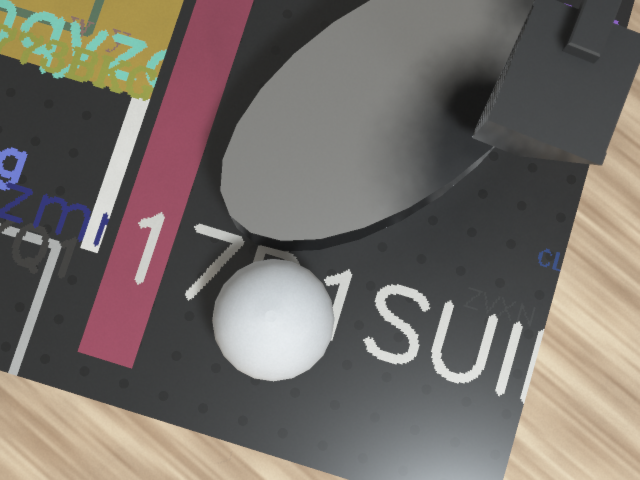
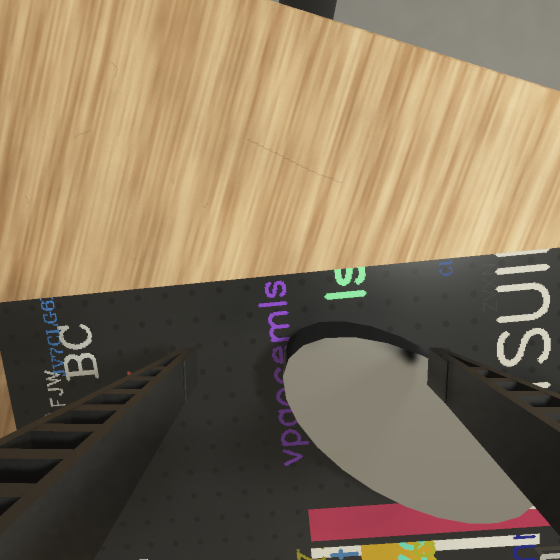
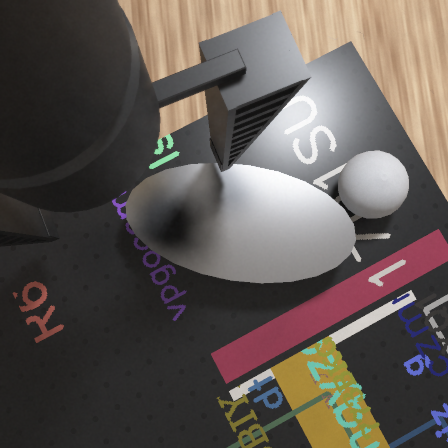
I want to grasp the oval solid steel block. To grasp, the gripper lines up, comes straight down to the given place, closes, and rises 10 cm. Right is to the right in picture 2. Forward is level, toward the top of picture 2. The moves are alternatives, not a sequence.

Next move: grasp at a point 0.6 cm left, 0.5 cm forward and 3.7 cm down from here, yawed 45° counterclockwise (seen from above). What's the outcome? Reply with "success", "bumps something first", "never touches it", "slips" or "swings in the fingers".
slips

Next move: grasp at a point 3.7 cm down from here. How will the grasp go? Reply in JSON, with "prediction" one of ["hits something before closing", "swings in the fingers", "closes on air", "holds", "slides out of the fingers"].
{"prediction": "hits something before closing"}

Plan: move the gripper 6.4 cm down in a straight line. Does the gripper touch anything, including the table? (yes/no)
yes
